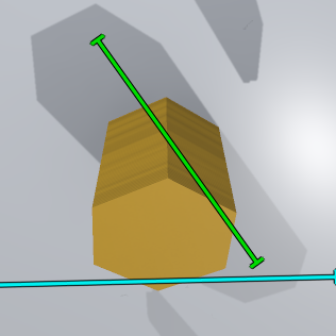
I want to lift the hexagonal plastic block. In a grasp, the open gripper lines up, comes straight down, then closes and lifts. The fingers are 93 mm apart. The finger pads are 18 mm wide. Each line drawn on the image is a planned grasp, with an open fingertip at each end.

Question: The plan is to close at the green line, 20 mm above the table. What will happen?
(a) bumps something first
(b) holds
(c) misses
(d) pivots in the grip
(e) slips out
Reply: b
